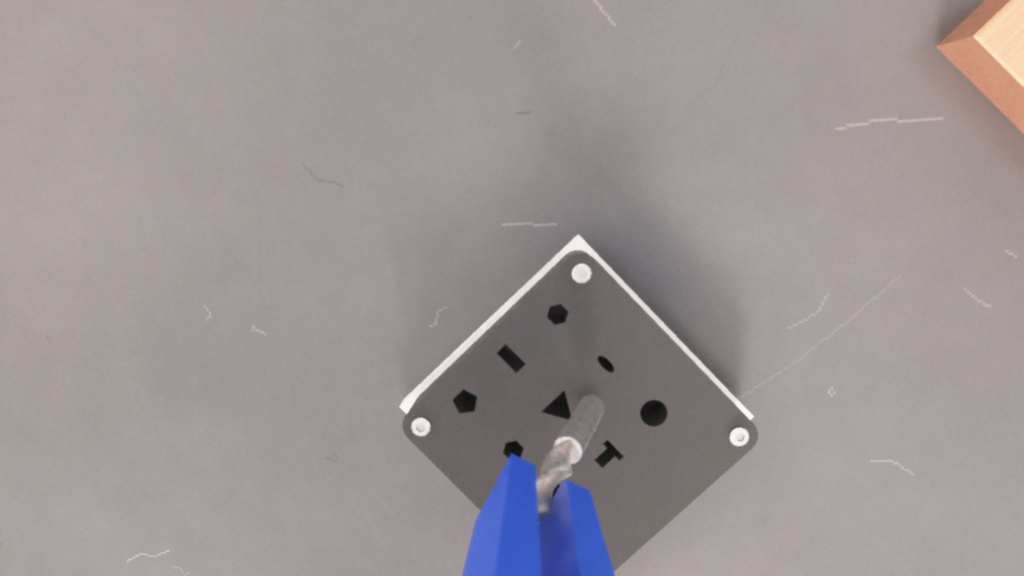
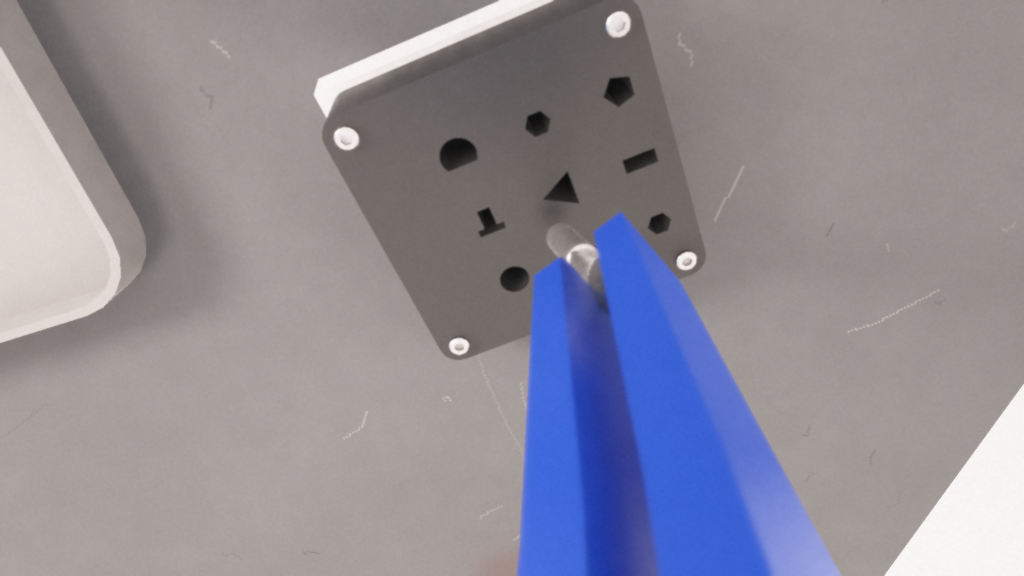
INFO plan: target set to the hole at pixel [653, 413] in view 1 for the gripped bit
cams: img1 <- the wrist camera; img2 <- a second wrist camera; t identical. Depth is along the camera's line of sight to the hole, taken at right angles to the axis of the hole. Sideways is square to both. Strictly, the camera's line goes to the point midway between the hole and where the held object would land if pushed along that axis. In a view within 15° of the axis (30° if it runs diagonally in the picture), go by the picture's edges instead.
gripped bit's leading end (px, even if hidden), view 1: [592, 406]
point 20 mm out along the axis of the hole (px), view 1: [666, 435]
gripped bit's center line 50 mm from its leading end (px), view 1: [543, 493]
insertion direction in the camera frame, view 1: [0.03, -0.11, 0.99]
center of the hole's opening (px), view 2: [514, 279]
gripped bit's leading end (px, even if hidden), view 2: [560, 237]
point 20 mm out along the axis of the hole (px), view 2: [523, 322]
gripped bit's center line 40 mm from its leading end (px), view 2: [595, 273]
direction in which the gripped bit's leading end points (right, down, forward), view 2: [-0.10, -0.24, 0.97]
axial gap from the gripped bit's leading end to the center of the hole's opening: 6.3 mm
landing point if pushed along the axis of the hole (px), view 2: [556, 225]
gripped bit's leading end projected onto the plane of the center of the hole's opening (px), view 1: [590, 400]
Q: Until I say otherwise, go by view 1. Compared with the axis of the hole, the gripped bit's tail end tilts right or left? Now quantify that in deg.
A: left, 18°
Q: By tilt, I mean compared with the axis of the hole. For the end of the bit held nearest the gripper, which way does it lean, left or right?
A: left
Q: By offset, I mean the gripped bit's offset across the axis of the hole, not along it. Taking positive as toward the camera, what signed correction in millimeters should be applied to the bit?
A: -10.7 mm
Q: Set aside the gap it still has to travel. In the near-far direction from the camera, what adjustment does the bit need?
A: Move it farther from the camera.
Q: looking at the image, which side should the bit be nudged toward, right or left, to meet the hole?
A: right
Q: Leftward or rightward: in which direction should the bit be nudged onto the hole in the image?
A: Rightward
